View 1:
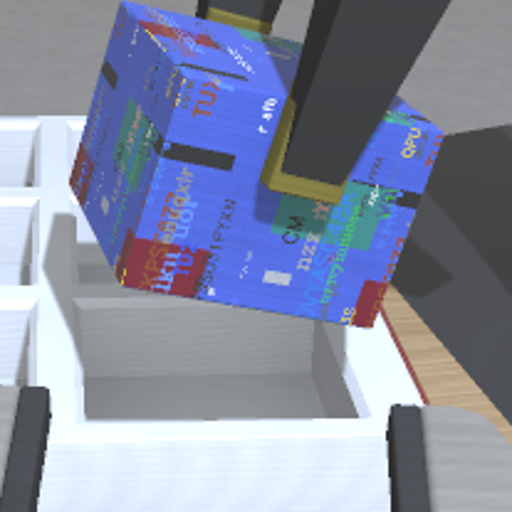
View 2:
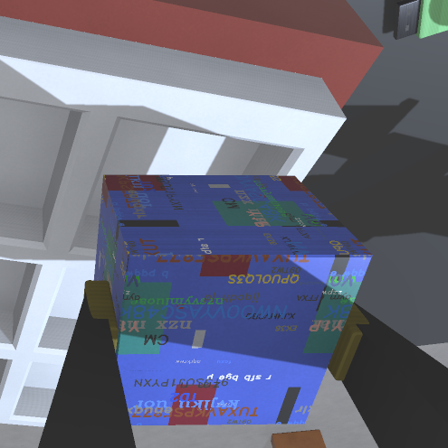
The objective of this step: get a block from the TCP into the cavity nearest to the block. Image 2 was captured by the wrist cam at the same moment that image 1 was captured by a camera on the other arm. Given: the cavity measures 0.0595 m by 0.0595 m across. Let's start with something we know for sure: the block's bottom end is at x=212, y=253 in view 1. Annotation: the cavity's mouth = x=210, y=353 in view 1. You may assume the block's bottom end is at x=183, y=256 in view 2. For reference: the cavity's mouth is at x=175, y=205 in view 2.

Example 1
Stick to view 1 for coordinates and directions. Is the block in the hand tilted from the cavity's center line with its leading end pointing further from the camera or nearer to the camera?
Nearer
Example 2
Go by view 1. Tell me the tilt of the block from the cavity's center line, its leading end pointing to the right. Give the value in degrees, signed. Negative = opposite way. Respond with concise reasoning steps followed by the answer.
Leading end at x=212, y=253
30 mm back along its center line: x=252, y=132
If it were straight, that would be at x=216, y=128
The difference has a component of 36.0 px to the right
At about 4.55 px/mm, that's 36.0 / 4.55 = 7.9 mm
Its back end leans asin(7.9 / 30) = 15° that way, so its leading end points to the left
Final answer: -15
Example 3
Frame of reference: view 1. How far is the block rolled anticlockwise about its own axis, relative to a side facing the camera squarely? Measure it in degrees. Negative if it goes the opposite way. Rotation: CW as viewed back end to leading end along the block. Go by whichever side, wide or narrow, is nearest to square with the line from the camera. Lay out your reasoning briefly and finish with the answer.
Across its leading end, its midline runs from x=91, y=231 to x=326, y=274
Square to the camera, that would run from x=91, y=214 to x=334, y=293
So it's rolled about 22° anticlockwise
Final answer: 22
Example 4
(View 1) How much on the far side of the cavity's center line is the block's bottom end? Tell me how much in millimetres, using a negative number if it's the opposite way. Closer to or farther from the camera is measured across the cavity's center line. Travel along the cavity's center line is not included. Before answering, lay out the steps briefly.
View 1: leading end at x=212, y=253, cavity at x=210, y=353
View 2: leading end at x=183, y=256, cavity at x=175, y=205
Let g be the gap along the axis, d the offset away from view 1's camera, and s the offset to the right in view 1
s ≈ -0.3 mm
In view 1 it looks 22.6 mm out along the axis: 0.89 g + 0.45 d = 22.6
In view 2 it looks 16.7 mm out along the axis: 0.7 g - 0.44 d - 0.57 s = 16.7
Solving: g = 24.6 mm, d = 1.6 mm
Final answer: 1.6
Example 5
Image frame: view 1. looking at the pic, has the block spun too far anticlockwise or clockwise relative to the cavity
anticlockwise
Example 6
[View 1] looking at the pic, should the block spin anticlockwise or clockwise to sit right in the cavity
clockwise
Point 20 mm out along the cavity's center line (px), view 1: x=212, y=275
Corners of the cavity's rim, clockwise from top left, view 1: x=80, y=301, x=315, y=297, x=361, y=413, x=85, y=419
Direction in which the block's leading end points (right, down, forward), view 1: [-0.28, 0.91, 0.32]
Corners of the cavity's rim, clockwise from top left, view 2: x=121, y=122, x=296, y=152, x=217, y=269, x=74, y=250
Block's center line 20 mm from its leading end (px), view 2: x=199, y=291
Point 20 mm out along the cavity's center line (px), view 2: x=185, y=246
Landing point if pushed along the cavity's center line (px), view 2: x=171, y=205
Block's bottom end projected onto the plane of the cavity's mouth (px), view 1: x=209, y=350
